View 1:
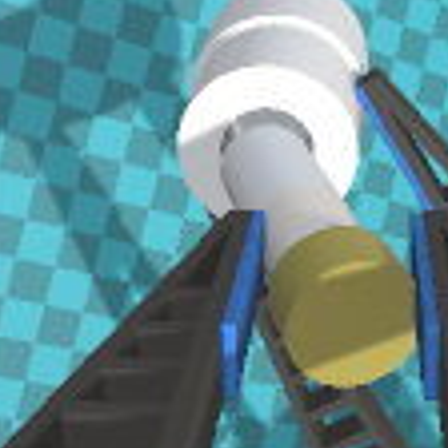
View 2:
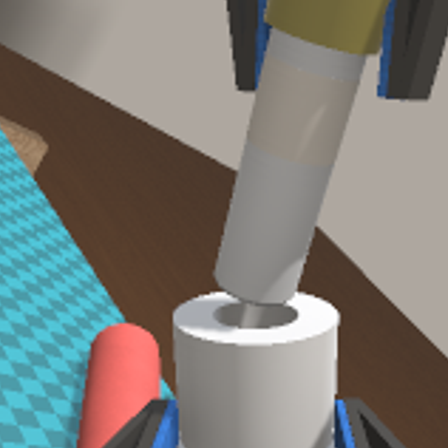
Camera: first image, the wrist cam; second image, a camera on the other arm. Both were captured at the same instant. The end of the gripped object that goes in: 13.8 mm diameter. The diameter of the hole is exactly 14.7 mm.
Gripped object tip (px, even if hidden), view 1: (264, 165)
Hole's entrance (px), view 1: (267, 152)
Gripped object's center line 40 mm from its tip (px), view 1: (335, 289)
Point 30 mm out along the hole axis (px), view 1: (249, 238)
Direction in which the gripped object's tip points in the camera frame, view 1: [-0.28, -0.44, 0.86]
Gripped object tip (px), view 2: (253, 287)
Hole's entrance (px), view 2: (255, 314)
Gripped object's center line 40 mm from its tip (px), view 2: (322, 31)
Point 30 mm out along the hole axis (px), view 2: (253, 126)
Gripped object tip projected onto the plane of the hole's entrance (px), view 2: (253, 314)
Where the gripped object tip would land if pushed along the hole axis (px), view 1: (266, 153)
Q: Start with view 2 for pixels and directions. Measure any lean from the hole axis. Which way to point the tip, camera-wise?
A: Toward the camera.
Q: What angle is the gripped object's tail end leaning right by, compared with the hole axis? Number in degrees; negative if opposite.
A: 14
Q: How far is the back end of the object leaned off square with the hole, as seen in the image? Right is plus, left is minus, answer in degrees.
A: 14°
